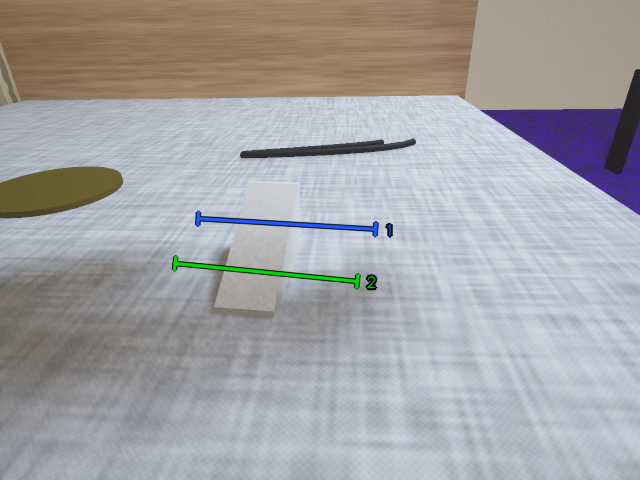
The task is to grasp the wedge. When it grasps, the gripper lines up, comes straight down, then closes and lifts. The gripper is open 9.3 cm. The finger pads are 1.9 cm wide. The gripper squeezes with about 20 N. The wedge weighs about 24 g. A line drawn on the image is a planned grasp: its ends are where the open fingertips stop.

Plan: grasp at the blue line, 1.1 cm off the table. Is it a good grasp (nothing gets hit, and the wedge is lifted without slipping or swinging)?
Yes

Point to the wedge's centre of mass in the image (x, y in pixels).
(267, 242)
